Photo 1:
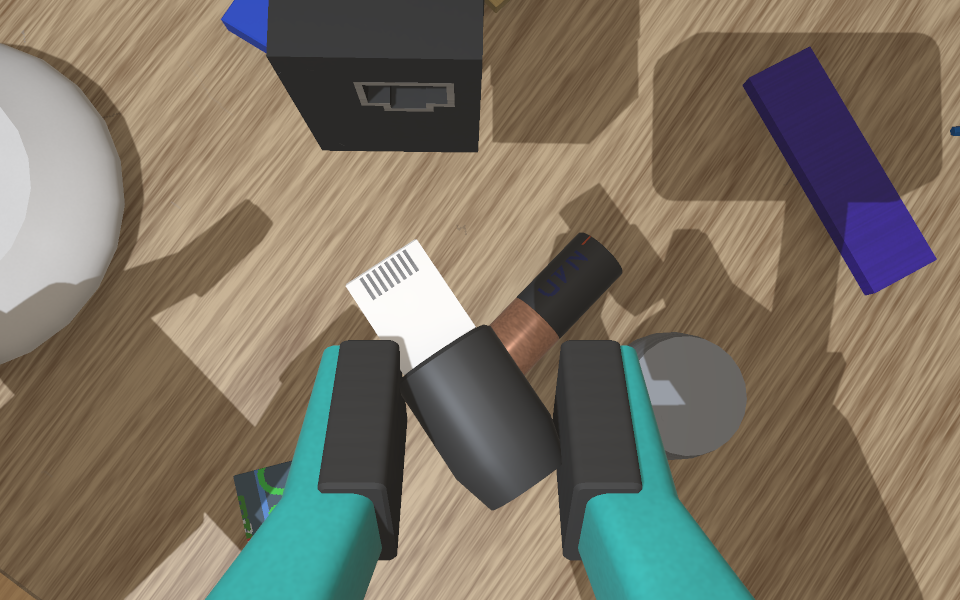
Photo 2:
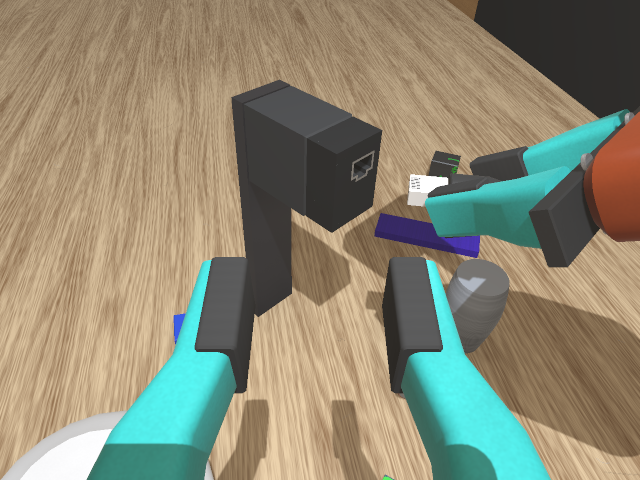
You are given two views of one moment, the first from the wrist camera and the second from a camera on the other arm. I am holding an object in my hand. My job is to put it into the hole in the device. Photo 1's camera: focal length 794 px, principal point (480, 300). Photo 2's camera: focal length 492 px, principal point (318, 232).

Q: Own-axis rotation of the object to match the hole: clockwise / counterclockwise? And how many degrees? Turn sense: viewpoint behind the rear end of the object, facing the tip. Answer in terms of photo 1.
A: 1.0° clockwise
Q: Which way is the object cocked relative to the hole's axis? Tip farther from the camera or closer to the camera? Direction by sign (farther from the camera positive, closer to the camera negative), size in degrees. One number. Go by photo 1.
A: 6.3
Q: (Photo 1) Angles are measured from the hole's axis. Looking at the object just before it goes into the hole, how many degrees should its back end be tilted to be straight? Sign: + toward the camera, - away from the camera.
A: -6.3°
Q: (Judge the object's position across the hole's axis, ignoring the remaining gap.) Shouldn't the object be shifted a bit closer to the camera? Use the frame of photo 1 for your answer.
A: No
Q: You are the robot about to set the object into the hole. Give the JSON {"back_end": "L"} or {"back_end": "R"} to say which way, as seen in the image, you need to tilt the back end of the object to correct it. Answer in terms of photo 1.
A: {"back_end": "L"}
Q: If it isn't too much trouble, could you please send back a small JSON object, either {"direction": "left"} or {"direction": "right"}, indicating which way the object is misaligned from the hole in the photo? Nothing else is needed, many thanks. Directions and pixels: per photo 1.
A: {"direction": "left"}
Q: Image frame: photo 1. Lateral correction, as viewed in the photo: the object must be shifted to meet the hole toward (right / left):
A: Right
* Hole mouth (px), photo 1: (406, 94)
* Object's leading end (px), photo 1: (383, 265)
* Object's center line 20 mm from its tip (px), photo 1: (462, 384)
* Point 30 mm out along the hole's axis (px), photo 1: (401, 296)
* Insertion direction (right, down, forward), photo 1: [0.01, -0.99, 0.12]
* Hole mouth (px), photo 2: (362, 165)
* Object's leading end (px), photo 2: (408, 189)
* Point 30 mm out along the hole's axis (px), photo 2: (420, 195)
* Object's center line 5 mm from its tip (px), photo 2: (421, 190)
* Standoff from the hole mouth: 26 mm
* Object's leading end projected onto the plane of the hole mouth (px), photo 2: (359, 163)
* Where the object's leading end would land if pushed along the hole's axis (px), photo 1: (387, 88)
